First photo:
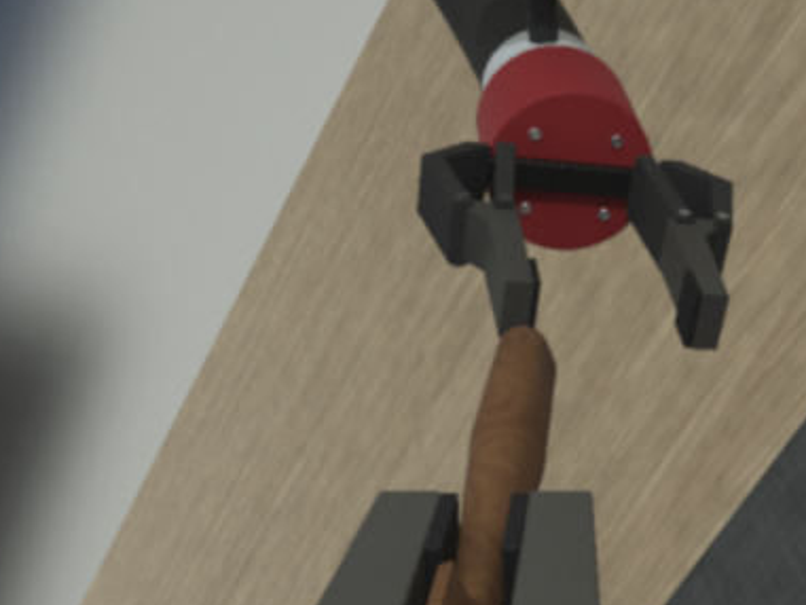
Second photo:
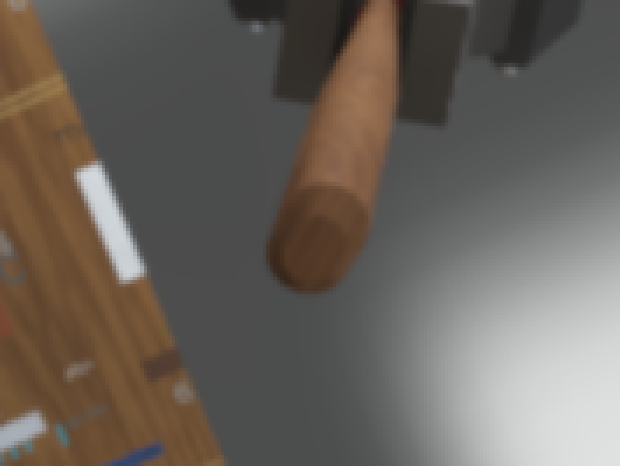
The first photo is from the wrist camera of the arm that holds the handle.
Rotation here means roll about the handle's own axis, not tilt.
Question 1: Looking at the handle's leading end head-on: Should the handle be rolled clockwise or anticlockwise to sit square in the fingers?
anticlockwise
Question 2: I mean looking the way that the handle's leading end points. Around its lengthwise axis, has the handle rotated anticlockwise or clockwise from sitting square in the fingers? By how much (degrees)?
20° anticlockwise
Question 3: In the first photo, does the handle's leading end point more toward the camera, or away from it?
away
